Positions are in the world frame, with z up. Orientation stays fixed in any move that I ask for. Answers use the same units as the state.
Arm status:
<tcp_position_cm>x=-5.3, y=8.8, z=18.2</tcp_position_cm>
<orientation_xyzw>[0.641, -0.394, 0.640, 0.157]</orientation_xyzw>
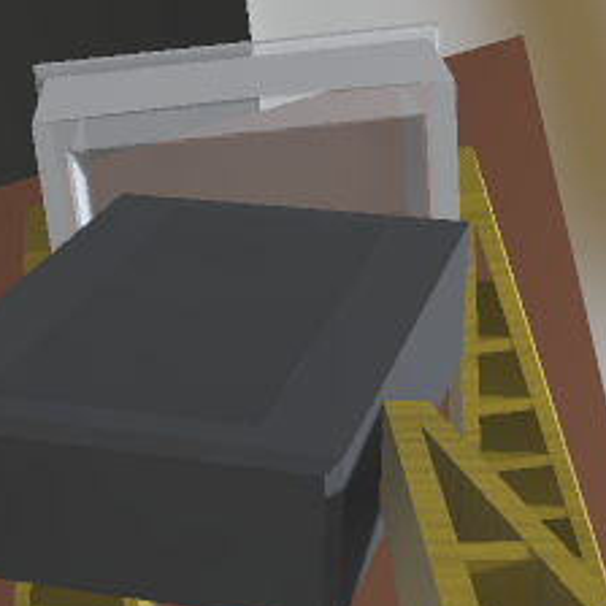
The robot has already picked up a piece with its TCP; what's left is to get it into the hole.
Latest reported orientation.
[0.641, -0.394, 0.640, 0.157]

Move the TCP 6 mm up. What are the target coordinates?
x=-5.3, y=8.8, z=18.8
